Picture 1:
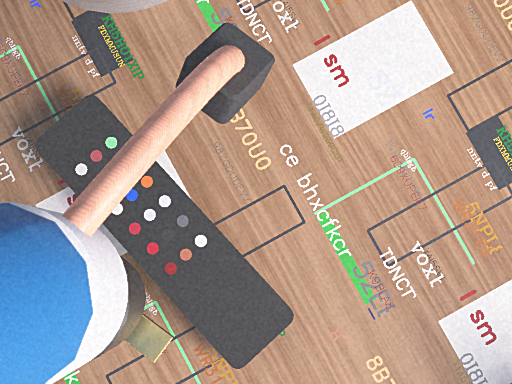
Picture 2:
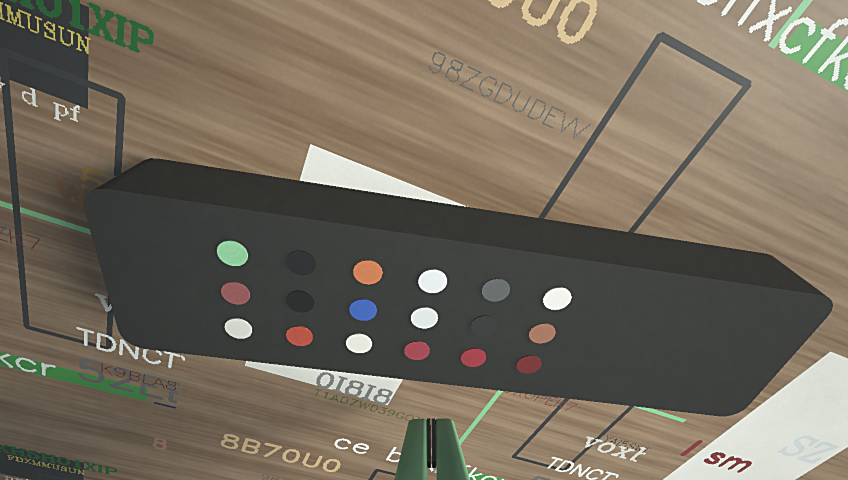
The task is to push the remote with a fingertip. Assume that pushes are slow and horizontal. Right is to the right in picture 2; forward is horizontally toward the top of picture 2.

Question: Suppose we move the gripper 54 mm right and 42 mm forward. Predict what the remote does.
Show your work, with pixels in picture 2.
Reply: The push goes from [430, 421] to [622, 327].
In picture 2, it goes mostly right.
The center of mass is at [465, 300]. Projected to the push's height, it's at [467, 310].
The push's line passes below the center of mass.
Pushing right, below the center of mass, turns it counterclockwise.
Answer: It slides, and turns counterclockwise by about 15° (seen from above).

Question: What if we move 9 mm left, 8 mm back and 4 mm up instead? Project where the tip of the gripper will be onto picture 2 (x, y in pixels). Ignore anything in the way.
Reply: [404, 447]

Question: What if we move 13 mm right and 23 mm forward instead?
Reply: [474, 374]

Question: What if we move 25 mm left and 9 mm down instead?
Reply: [360, 398]
